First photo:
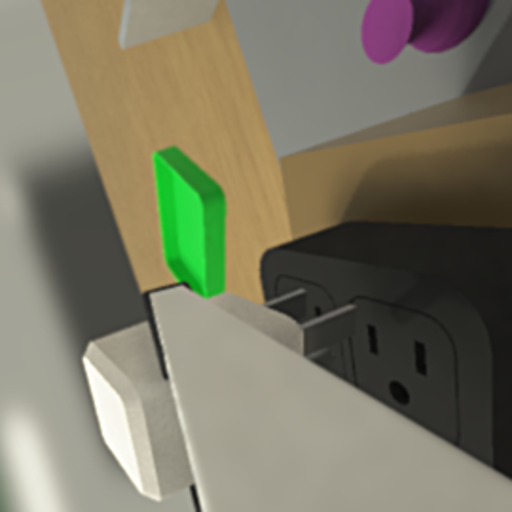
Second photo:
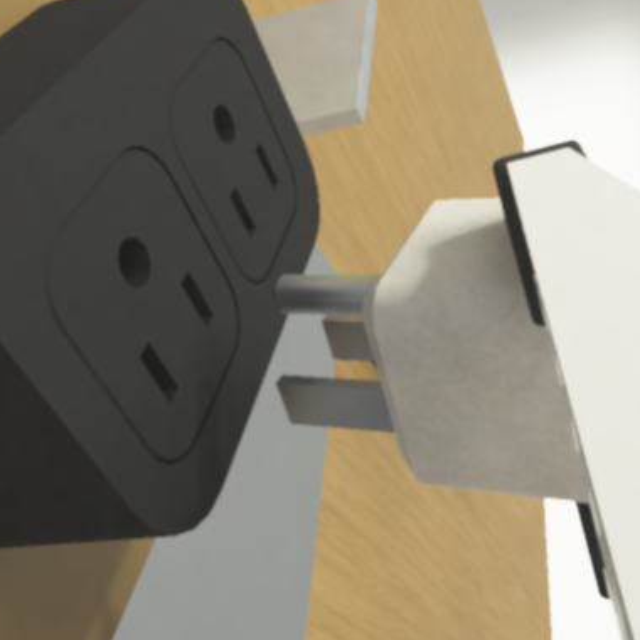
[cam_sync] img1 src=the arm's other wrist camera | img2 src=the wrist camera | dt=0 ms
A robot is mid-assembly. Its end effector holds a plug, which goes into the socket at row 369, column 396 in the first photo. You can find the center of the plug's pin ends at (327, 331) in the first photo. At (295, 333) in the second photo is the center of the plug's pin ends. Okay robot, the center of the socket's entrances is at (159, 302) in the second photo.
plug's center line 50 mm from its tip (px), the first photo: (122, 418)
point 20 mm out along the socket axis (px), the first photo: (312, 400)
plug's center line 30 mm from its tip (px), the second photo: (533, 342)
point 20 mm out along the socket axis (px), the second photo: (318, 275)
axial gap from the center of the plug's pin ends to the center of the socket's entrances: 11.1 mm
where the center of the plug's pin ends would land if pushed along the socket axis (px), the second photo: (216, 345)
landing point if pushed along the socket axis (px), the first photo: (374, 314)

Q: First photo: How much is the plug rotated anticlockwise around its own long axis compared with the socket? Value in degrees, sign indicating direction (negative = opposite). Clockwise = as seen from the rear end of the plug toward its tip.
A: -7

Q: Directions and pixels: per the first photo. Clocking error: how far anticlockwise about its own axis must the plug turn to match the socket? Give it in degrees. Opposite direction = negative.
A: 7

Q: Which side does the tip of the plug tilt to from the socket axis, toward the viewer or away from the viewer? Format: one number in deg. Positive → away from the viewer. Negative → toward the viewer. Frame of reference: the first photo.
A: 11

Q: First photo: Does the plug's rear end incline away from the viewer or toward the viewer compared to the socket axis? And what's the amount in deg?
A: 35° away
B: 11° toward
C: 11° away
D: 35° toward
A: B
